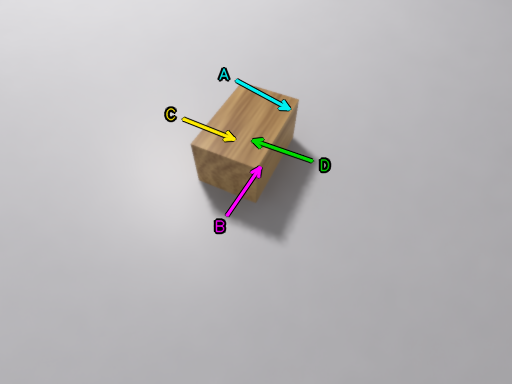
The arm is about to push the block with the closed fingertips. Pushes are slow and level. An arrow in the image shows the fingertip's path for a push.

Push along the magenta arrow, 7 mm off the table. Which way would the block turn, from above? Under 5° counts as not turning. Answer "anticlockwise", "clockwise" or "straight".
anticlockwise

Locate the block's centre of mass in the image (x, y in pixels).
(248, 140)
